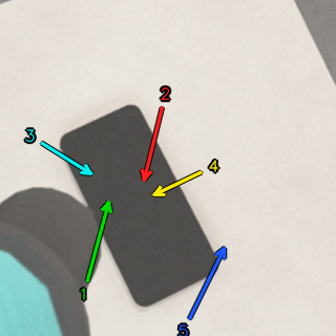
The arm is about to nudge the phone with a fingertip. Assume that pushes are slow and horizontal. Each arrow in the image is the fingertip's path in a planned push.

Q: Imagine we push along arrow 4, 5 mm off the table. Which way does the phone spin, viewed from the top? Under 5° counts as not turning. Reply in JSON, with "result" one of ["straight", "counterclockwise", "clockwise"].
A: {"result": "straight"}
